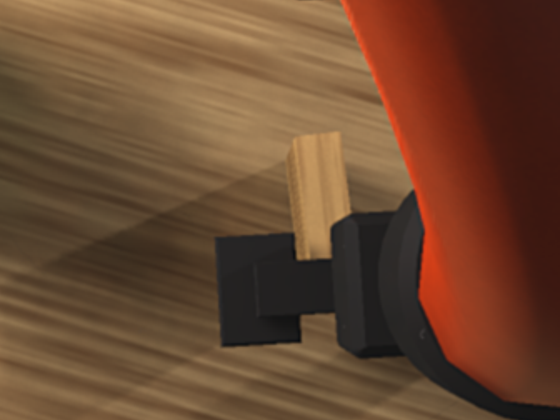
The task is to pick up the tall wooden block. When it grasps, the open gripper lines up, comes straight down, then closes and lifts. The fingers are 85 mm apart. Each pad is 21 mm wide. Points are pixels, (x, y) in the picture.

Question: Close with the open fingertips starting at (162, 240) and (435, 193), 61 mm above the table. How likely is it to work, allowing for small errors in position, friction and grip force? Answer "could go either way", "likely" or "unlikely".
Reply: could go either way
